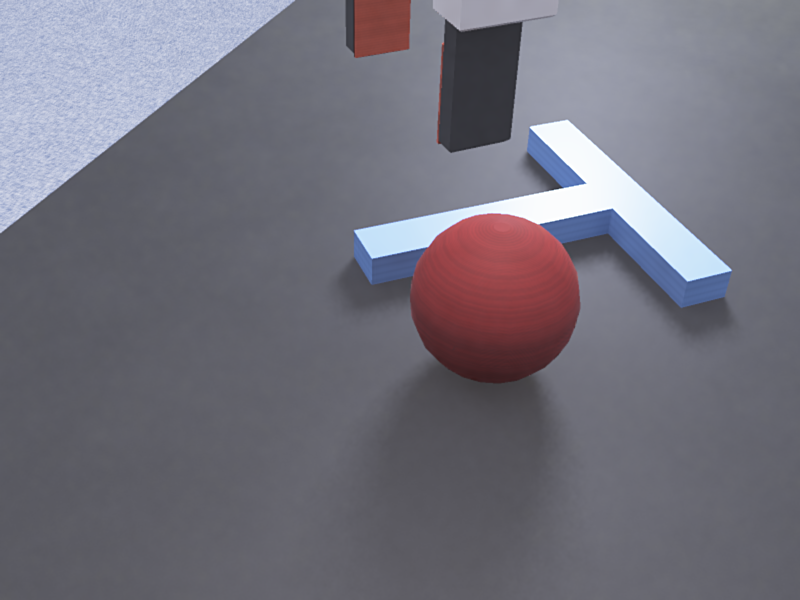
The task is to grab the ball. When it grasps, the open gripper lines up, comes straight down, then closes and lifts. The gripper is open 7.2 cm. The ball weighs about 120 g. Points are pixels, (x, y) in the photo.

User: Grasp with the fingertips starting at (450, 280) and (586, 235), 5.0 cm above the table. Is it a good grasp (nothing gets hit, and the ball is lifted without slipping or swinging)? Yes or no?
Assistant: No
